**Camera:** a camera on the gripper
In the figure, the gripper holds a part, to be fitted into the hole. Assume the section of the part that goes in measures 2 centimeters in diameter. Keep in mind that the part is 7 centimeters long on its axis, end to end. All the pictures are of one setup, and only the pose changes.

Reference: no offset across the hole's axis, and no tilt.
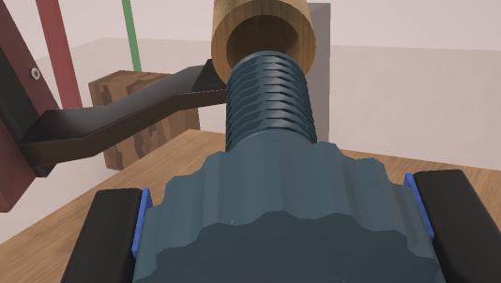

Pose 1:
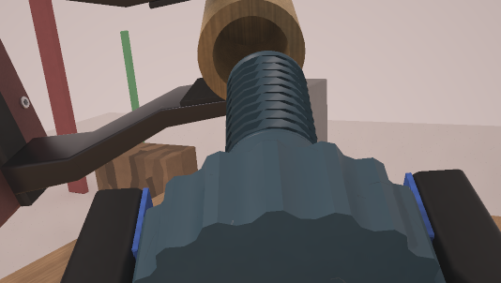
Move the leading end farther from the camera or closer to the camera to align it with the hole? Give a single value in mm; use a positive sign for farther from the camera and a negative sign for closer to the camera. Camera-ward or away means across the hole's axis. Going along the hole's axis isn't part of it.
-3
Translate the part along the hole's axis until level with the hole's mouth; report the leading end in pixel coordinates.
(263, 67)
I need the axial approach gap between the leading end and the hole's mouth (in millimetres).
13

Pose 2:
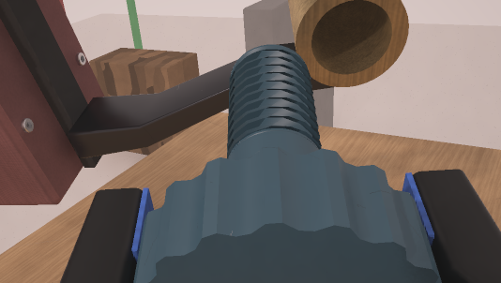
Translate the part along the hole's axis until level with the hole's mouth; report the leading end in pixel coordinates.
(266, 52)
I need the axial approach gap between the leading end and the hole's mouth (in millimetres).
13

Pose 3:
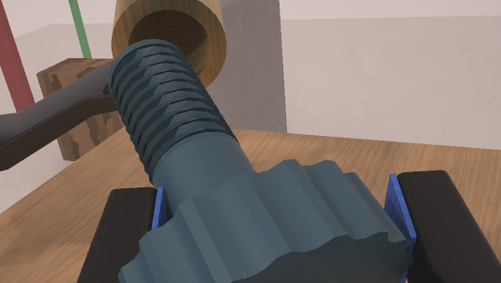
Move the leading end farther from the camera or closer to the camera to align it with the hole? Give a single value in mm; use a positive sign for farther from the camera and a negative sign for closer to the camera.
-1
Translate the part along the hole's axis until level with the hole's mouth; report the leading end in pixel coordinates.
(147, 53)
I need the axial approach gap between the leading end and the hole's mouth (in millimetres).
10

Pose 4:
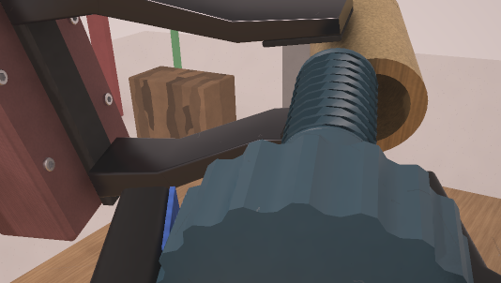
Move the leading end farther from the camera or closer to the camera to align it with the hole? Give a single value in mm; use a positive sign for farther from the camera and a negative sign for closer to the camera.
10
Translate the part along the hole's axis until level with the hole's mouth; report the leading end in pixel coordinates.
(335, 81)
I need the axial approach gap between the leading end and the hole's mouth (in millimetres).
1

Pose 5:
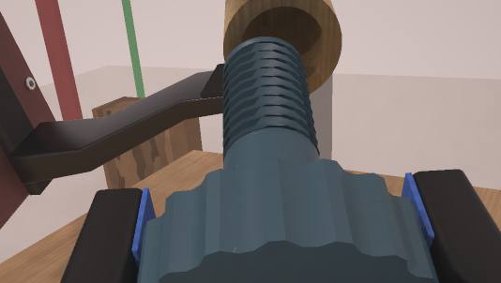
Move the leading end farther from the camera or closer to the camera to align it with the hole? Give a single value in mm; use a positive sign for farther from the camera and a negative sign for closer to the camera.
-3
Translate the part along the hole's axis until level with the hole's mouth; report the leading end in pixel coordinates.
(262, 65)
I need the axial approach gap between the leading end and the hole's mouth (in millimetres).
3

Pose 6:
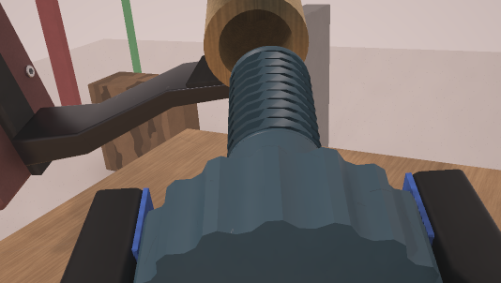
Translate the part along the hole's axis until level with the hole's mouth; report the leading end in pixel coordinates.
(265, 46)
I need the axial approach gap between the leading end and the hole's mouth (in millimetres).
19
